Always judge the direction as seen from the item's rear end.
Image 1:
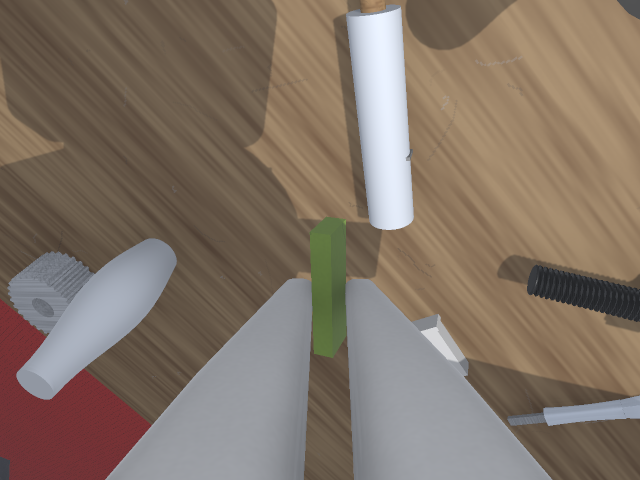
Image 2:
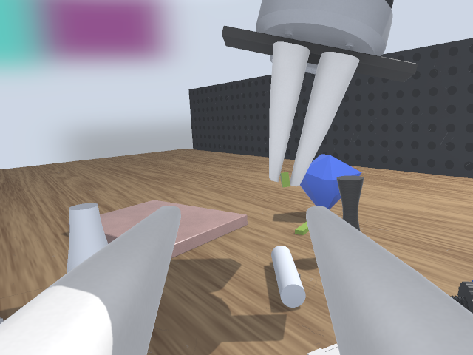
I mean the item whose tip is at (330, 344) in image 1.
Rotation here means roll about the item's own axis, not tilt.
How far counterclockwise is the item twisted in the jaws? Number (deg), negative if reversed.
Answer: -21

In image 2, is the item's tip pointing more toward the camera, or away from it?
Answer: Toward

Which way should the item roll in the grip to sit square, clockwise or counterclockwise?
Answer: Counterclockwise
